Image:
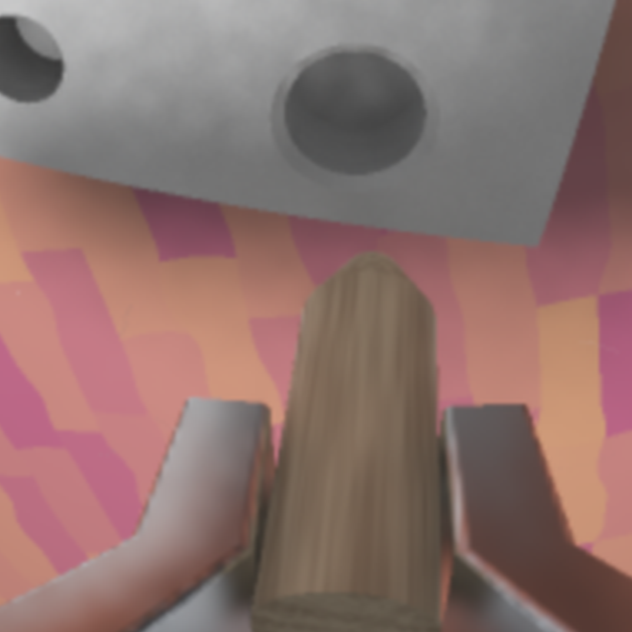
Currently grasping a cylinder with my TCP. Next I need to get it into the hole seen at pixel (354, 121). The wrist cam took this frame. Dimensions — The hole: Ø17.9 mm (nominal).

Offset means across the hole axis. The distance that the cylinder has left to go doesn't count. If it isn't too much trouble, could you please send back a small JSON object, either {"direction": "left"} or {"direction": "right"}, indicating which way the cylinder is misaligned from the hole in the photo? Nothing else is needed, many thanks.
{"direction": "right"}

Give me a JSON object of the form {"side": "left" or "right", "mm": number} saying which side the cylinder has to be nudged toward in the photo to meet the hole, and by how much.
{"side": "left", "mm": 2.4}

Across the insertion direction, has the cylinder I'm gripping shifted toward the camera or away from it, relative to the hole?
It has shifted away from the camera.

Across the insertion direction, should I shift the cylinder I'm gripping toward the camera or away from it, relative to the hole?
I should shift it toward the camera.

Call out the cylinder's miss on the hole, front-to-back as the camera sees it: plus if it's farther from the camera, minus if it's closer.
+23.0 mm

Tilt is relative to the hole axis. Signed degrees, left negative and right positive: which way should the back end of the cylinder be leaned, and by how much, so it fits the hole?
+3°

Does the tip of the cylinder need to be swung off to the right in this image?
No.
